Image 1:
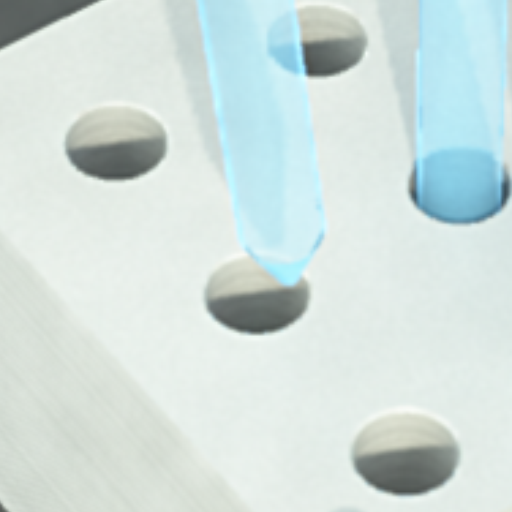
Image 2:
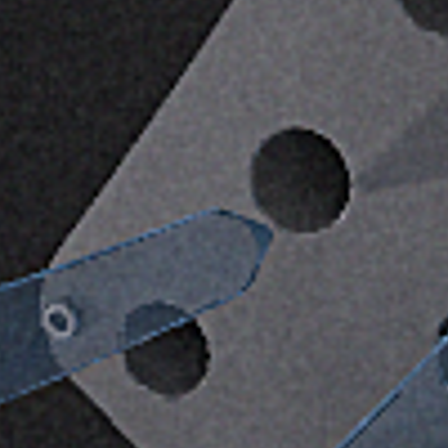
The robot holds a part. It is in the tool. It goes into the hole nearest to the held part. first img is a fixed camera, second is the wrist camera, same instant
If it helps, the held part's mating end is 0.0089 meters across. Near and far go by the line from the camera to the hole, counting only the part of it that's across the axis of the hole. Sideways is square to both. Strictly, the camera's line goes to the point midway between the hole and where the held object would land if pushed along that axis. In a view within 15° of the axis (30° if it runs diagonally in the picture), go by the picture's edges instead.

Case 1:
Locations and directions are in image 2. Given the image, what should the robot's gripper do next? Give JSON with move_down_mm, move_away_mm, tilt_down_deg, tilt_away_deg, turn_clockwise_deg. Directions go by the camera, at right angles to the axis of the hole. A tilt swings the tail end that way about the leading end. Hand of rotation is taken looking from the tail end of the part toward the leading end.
{"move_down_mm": -2.4, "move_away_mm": -3.5, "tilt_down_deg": 5, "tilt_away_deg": -3, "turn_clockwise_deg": 0}
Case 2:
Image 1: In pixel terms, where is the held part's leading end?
x=288, y=276
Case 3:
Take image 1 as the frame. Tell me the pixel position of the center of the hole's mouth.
x=257, y=292
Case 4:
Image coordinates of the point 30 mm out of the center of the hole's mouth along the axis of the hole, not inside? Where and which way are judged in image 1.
x=248, y=90
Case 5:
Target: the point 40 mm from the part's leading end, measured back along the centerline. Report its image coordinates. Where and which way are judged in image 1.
x=249, y=23
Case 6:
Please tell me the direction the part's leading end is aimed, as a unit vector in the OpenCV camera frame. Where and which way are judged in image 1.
[0.01, 0.51, 0.86]
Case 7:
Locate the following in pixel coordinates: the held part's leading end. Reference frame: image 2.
x=263, y=234
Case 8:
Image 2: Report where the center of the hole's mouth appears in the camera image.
x=299, y=182
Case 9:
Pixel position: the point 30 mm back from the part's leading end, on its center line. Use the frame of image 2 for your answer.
x=74, y=315
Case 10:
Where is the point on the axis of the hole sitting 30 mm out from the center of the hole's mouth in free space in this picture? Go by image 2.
x=151, y=273
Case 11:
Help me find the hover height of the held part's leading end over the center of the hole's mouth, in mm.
5.4 mm
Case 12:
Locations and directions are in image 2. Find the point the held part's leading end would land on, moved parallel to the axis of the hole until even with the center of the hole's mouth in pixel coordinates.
x=286, y=219
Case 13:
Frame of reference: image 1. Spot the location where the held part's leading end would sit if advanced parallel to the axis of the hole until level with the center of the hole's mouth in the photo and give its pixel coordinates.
x=290, y=311
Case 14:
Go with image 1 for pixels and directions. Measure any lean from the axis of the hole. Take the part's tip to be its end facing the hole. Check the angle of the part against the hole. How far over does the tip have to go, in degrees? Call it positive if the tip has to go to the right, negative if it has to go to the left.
-4°
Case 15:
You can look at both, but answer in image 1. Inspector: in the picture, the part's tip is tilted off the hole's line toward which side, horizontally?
Right
